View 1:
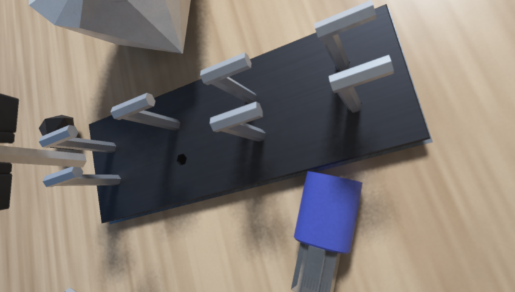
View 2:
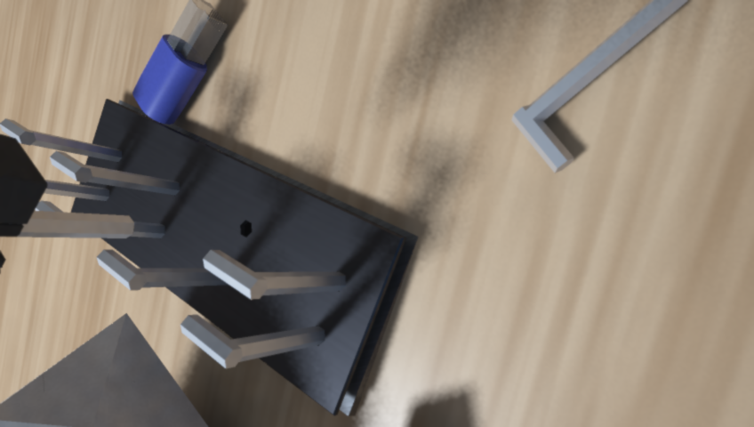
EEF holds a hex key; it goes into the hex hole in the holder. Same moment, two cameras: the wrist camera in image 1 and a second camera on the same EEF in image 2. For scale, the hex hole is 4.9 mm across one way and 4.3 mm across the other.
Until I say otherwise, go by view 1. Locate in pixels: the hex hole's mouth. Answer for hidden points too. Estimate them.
(181, 159)
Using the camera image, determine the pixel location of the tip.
(82, 160)
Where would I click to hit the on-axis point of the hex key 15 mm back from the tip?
(28, 156)
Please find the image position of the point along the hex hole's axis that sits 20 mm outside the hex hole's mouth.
(146, 156)
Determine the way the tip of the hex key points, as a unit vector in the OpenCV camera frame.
[0.42, 0.11, 0.90]
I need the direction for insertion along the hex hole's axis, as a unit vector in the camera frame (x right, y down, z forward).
[0.38, 0.09, 0.92]
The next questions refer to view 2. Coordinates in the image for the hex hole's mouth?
(246, 228)
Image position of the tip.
(128, 227)
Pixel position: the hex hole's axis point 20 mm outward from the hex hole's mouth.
(183, 222)
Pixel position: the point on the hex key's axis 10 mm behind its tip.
(76, 225)
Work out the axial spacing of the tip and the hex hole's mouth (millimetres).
38
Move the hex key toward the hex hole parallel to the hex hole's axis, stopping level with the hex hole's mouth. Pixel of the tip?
(265, 238)
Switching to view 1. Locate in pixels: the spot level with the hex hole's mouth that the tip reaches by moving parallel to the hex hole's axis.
(165, 165)
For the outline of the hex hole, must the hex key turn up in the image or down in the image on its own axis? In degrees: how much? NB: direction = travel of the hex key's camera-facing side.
17.1 deg up
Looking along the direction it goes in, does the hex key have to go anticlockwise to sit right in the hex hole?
Yes
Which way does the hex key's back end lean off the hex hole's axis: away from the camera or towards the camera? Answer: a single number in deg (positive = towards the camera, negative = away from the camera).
-2.8
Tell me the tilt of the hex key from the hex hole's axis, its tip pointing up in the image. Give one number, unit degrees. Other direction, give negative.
-1.0
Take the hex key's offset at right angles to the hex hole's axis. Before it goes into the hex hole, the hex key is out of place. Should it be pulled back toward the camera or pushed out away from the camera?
Pulled back
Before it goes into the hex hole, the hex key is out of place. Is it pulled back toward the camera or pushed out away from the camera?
Pushed out
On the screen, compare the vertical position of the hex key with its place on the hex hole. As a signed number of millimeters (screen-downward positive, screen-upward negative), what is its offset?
+3 mm
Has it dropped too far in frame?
Yes
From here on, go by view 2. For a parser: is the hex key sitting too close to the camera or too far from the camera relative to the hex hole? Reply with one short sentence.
It is too close to the camera.
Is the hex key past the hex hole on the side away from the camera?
No
